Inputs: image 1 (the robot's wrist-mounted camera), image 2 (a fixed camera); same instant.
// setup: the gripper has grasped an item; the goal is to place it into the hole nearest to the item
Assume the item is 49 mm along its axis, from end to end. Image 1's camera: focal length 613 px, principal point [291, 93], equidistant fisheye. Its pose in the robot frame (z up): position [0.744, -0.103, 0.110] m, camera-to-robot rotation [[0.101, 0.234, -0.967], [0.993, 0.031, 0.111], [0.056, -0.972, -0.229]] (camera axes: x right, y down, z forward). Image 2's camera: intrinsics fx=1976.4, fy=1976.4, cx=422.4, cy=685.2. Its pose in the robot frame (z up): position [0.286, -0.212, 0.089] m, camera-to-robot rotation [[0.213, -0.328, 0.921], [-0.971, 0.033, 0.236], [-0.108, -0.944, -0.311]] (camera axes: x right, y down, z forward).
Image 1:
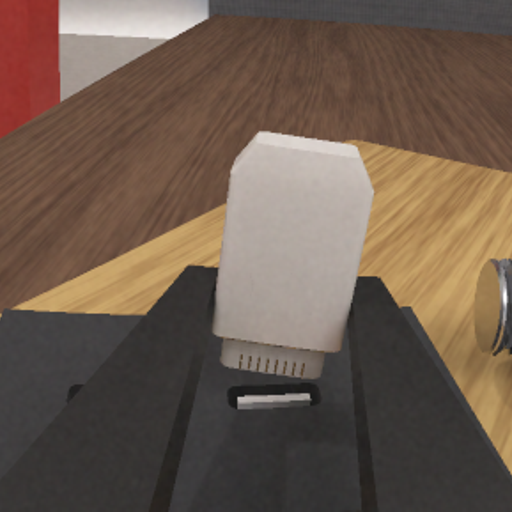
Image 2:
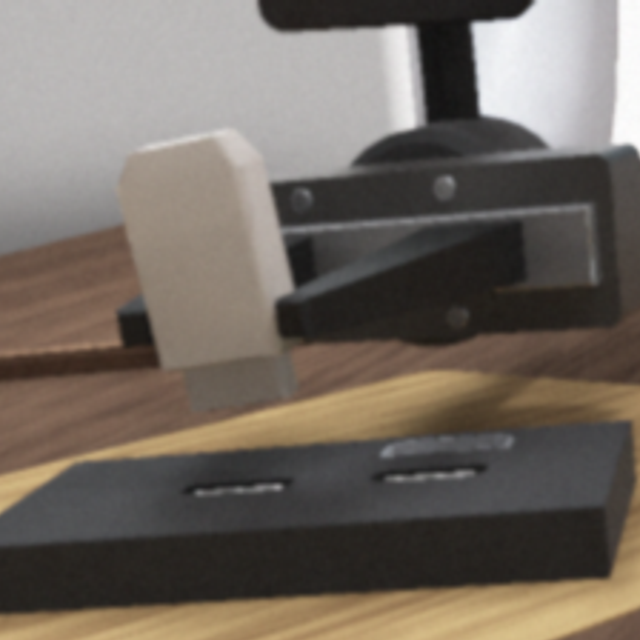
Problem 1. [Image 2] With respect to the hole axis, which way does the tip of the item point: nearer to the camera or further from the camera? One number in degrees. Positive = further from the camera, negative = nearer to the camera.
0
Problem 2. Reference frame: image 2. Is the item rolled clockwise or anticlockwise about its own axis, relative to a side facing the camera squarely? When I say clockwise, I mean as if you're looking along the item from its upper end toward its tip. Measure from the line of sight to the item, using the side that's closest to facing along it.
Clockwise
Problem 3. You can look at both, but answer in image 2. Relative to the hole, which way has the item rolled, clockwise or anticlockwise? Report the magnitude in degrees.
10° clockwise
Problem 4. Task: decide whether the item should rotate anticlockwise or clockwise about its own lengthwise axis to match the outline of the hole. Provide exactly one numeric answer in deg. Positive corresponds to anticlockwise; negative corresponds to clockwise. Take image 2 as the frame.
+10
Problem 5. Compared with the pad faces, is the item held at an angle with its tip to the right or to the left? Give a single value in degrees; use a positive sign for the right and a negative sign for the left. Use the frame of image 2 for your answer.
+5
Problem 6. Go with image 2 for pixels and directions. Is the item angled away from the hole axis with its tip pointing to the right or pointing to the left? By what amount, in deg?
6° right
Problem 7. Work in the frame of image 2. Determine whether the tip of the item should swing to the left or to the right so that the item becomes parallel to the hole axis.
Left
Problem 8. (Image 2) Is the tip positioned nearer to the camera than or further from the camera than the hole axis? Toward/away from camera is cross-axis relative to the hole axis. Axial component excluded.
Further
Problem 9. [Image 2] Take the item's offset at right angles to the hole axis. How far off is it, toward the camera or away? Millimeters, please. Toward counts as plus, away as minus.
-5.4 mm
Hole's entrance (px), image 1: [274, 395]
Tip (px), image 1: [271, 363]
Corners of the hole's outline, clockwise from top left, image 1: [226, 386], [316, 382], [323, 404], [228, 409]
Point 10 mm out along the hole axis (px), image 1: [276, 363]
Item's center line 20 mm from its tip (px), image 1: [285, 282]
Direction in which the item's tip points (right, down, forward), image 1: [-0.15, 0.97, 0.18]
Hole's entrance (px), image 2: [237, 486]
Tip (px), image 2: [245, 401]
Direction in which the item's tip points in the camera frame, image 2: [0.21, 0.92, 0.32]
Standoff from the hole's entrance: 14.9 mm
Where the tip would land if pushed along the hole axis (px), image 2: [256, 478]
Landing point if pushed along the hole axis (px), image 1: [268, 413]
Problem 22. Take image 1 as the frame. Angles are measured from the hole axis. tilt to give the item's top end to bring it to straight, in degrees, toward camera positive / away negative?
+3°
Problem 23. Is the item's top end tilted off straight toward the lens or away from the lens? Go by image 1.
Away from the lens, 3 degrees.
